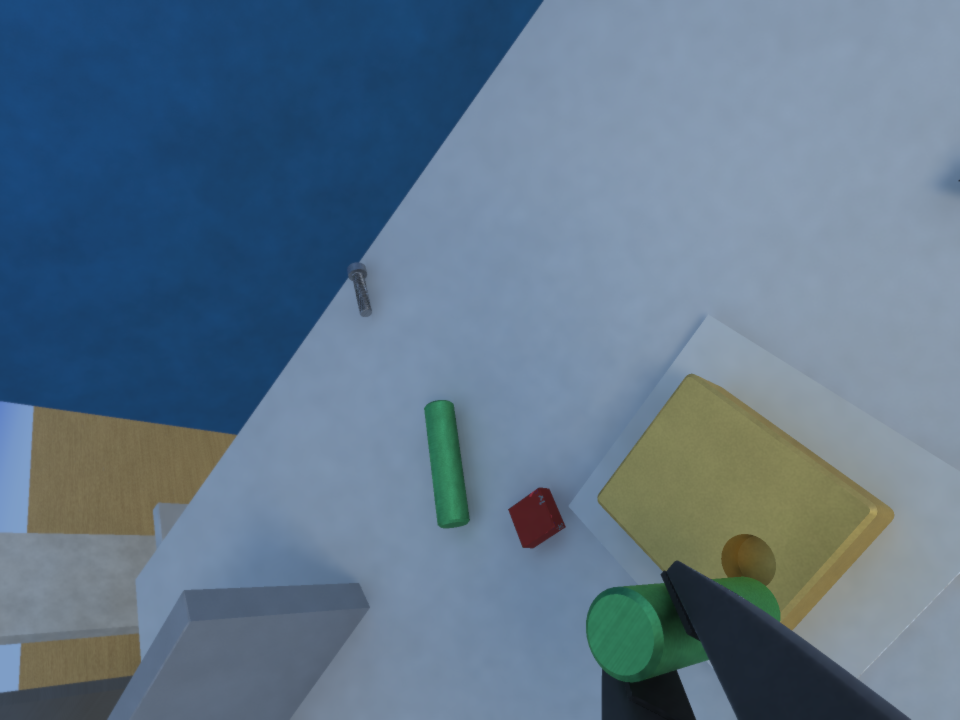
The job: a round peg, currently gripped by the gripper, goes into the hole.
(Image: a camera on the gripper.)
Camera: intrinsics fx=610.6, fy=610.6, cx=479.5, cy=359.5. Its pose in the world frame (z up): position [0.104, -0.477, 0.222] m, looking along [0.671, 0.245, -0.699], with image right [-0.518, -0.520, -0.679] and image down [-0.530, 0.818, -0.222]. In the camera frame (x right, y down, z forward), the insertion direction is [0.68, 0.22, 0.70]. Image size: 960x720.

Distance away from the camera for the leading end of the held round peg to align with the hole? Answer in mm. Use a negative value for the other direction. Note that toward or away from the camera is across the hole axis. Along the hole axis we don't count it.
8
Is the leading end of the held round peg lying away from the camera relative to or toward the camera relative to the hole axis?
toward
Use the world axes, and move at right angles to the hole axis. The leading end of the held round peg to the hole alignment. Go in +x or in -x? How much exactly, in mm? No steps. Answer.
14 mm +x
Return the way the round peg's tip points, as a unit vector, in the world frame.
[0.01, 0.00, -1.00]
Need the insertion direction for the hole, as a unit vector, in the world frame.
[0.00, 0.00, -1.00]
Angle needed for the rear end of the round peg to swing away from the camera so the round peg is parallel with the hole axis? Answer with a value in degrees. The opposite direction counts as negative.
0
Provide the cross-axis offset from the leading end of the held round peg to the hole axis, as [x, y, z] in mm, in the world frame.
[14.3, -1.4, 0.0]
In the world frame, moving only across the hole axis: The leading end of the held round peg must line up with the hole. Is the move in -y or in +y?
-y
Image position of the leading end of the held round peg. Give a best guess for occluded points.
(748, 609)
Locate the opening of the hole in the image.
(747, 561)
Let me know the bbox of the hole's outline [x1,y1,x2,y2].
[721, 534, 776, 590]
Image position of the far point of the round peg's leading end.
(722, 611)
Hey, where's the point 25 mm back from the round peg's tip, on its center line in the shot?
(707, 617)
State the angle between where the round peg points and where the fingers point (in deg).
53
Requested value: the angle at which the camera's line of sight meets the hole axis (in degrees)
20
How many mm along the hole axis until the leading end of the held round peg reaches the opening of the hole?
28 mm
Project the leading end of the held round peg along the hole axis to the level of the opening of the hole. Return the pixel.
(785, 603)
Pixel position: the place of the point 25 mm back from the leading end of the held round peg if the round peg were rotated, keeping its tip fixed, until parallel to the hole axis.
(706, 617)
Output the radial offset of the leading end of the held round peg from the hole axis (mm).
14
